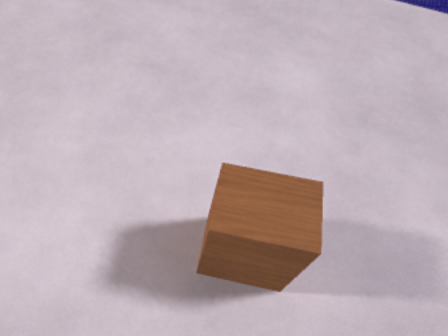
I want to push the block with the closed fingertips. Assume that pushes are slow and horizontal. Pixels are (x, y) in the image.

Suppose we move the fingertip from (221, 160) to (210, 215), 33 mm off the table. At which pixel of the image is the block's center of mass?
(253, 232)

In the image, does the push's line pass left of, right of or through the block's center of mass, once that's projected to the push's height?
Left of it

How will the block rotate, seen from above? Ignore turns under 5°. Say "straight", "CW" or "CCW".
CCW
